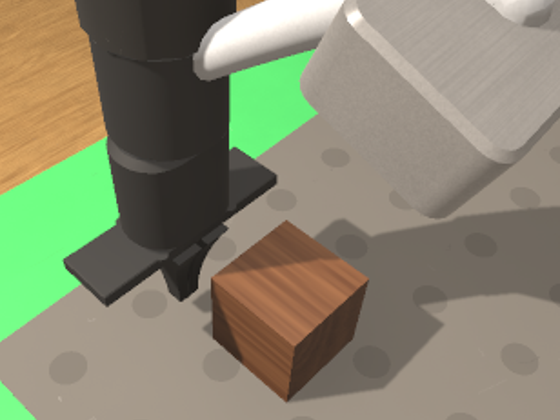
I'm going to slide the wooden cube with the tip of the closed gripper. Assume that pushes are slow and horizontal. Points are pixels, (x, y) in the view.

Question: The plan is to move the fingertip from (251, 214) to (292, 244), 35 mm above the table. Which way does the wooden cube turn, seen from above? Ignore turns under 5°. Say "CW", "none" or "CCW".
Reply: CW
